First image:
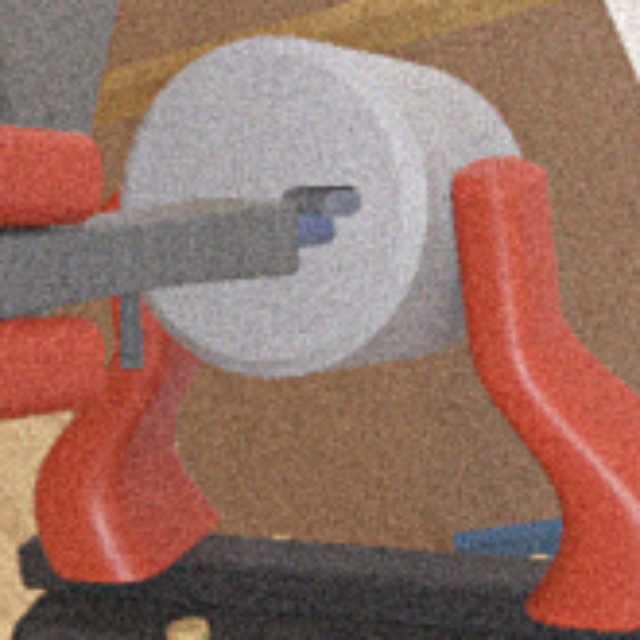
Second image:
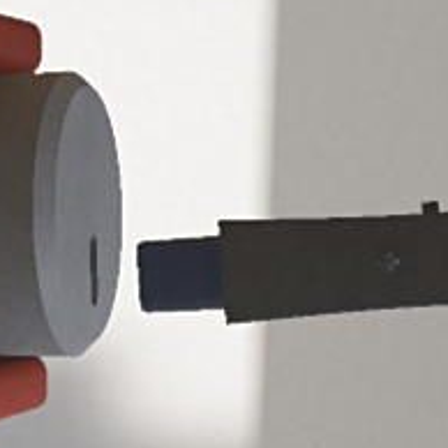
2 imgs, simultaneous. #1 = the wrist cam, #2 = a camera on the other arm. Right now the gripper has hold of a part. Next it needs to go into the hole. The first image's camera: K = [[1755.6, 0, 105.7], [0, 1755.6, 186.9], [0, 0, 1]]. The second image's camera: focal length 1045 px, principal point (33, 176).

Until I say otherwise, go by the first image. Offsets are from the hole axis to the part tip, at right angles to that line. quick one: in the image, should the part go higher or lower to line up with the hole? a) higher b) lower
a

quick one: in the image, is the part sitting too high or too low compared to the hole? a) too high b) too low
b

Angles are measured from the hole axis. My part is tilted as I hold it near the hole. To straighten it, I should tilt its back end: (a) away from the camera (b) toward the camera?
b

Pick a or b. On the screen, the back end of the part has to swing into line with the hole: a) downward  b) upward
b

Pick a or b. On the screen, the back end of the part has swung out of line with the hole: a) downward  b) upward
a

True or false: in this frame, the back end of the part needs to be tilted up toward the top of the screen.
True

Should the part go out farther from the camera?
Yes

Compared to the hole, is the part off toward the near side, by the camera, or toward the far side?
Toward the near side, 0.8 mm.
